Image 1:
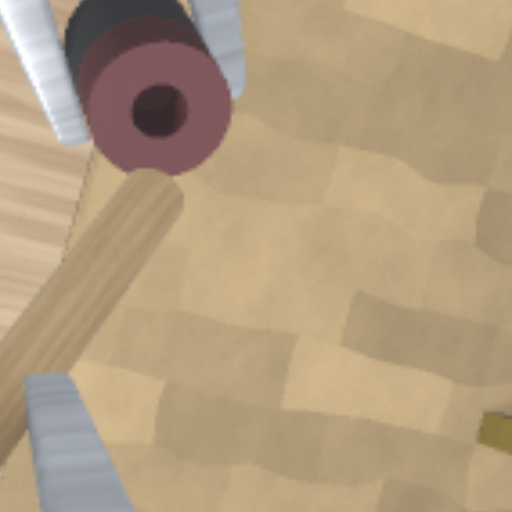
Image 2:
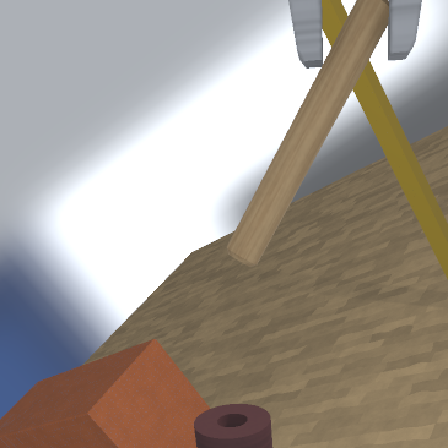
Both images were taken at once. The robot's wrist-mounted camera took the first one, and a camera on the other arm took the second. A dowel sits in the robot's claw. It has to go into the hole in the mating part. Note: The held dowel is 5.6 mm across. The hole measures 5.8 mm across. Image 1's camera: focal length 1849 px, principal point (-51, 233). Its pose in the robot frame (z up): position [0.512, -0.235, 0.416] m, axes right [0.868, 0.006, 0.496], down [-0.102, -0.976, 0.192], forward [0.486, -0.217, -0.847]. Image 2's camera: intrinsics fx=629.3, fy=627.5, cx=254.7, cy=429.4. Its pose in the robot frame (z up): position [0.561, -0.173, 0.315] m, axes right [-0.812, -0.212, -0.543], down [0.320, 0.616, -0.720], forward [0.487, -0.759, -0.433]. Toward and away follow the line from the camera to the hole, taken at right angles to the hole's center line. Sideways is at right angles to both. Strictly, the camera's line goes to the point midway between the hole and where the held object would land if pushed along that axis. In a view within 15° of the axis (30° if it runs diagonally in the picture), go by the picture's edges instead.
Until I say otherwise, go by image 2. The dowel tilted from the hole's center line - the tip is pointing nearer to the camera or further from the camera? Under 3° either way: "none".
Nearer
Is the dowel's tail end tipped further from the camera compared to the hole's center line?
Yes
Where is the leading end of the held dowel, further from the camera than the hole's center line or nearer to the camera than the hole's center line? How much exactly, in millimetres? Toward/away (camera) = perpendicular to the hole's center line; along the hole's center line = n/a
Nearer, 5 mm
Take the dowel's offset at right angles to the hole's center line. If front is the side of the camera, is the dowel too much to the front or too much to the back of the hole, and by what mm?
Too much to the front, 5 mm.
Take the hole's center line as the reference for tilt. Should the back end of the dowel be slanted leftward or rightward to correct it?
It should be slanted leftward.
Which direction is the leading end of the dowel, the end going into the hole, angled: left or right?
left
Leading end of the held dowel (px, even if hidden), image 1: (157, 190)
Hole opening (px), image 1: (159, 111)
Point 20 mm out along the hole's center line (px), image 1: (192, 182)
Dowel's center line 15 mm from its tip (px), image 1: (81, 293)
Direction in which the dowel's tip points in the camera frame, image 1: [0.47, -0.56, 0.68]
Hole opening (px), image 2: (232, 420)
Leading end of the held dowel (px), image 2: (239, 260)
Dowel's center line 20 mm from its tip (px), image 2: (303, 140)
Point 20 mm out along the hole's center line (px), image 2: (221, 318)
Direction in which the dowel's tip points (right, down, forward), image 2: [-0.49, 0.82, 0.28]
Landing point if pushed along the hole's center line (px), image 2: (253, 429)
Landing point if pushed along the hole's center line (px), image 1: (112, 78)
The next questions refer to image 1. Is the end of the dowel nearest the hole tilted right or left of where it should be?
right
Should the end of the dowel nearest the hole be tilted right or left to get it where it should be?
left
